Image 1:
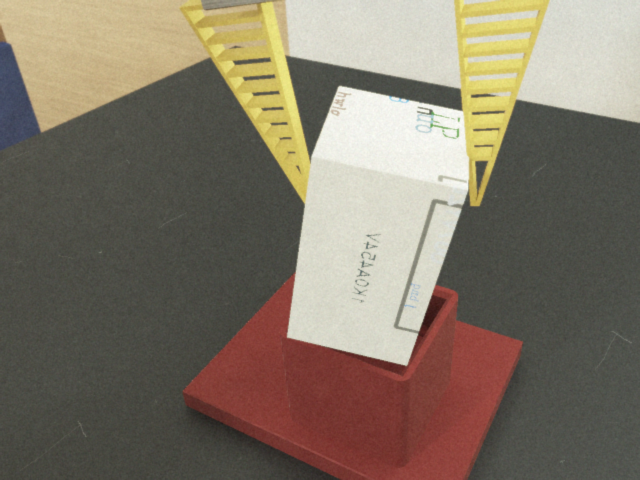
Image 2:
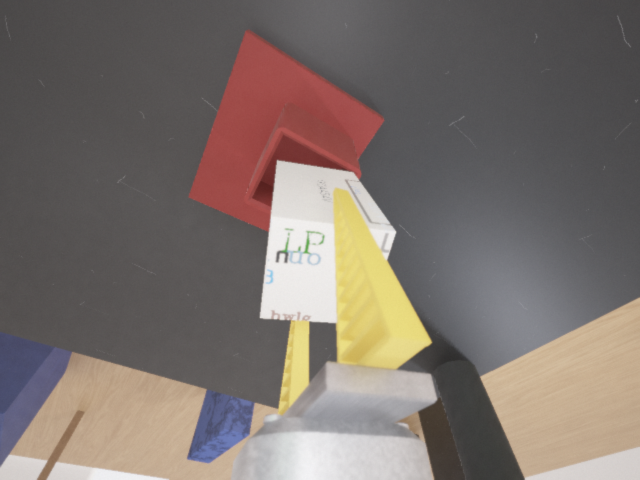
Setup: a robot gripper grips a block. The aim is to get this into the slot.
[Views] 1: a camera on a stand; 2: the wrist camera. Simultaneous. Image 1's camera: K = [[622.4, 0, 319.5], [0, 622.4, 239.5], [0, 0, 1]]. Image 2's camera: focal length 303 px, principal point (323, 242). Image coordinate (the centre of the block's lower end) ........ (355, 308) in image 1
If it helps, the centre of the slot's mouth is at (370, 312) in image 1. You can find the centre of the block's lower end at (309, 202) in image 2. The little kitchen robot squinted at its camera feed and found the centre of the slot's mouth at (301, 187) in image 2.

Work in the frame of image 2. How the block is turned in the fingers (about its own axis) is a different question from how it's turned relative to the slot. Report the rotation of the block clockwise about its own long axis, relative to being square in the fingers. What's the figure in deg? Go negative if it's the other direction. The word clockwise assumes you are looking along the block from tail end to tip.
-6.1

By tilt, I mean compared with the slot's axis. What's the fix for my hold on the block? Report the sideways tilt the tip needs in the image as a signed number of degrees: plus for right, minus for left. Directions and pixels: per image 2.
4.7°

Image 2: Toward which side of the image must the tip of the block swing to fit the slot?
Right

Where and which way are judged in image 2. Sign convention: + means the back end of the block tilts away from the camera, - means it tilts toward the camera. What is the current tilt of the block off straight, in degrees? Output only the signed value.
-10.8

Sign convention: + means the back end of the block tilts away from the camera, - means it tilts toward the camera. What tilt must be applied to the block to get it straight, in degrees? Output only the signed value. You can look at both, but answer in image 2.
+10.8

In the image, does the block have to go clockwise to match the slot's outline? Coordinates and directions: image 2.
Yes.

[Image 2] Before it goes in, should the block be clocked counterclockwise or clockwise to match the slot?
clockwise

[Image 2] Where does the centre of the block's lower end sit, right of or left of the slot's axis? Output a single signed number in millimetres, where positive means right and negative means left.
6.3

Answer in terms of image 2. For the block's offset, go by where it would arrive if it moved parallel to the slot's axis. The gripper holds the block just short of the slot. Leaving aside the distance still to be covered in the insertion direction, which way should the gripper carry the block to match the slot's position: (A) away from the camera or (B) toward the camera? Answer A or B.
B

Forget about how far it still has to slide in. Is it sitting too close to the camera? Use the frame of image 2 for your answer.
No
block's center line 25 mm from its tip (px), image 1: (366, 264)
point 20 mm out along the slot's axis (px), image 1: (370, 275)
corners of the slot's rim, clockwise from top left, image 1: (347, 265), (447, 295), (400, 371), (291, 330)
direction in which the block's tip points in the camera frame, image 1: [-0.12, 0.75, 0.65]
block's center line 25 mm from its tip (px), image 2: (312, 218)
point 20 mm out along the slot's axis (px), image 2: (299, 203)
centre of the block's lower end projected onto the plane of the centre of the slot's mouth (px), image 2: (310, 196)
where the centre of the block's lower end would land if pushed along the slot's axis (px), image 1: (356, 322)

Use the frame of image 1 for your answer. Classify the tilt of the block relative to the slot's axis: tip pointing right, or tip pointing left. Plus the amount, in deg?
10.4° left

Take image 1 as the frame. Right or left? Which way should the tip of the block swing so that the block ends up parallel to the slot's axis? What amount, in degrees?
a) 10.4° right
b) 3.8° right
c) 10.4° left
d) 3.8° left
a
